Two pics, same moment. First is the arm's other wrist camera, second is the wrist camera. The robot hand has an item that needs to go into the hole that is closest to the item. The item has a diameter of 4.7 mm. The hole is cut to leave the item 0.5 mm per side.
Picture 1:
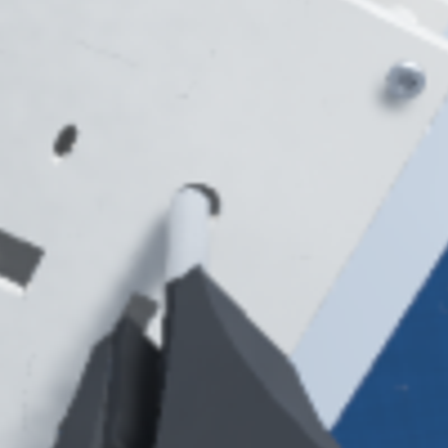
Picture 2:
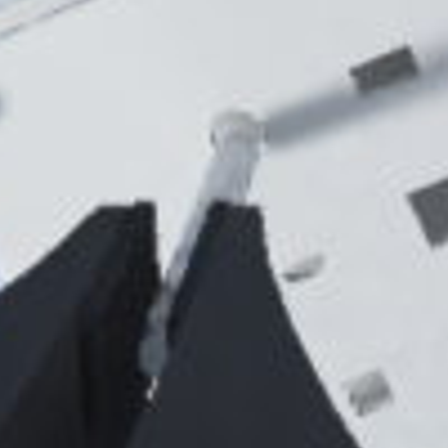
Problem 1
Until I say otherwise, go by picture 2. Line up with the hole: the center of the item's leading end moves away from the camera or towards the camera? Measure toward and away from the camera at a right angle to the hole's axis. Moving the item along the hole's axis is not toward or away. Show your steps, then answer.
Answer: Picture 2: tip at (237, 151), hole at (238, 135)
Picture 1: tip at (189, 206), hole at (196, 206)
Let g be the gap along the axis, d the offset away from picture 2's camera, and s the offset to the right in picture 2
s ≈ 0.3 mm
In picture 2 it looks 1.7 mm out along the axis: 0.33 g + 0.94 d = 1.7
In picture 1 it looks 0.1 mm out along the axis: 0.42 g - 0.75 d + 0.52 s = 0.1
Solving: g = 1.9 mm, d = 1.1 mm
Final answer: towards
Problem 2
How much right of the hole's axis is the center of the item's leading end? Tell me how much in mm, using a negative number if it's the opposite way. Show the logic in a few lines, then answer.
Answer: Tip at (237, 151), hole at (238, 135)
Gap along the axis ≈ 2.0 mm
Pushed straight in, it lands at (239, 145)
Its miss has a component of 2.8 px right
Scale that way ≈ 9.39 px/mm
Offset = 2.8 / 9.39 = 0.3 mm
Final answer: +0.3
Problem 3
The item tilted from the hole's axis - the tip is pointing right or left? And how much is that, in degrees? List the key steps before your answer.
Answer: Tip at (237, 151)
30 mm back along its center line: (197, 264)
If it were straight, that would be at (217, 264)
The difference has a component of 19.8 px left
At about 11.23 px/mm, that's 19.8 / 11.23 = 1.8 mm
Its rear end leans asin(1.8 / 30) = 3° that way, so its tip points right
Final answer: right, 3°
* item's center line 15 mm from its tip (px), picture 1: (187, 258)
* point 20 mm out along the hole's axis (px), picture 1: (187, 283)
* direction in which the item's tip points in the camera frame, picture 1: [-0.01, -0.46, 0.89]
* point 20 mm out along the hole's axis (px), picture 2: (225, 203)
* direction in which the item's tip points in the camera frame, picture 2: [0.01, -0.40, 0.92]
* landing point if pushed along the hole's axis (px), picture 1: (189, 199)
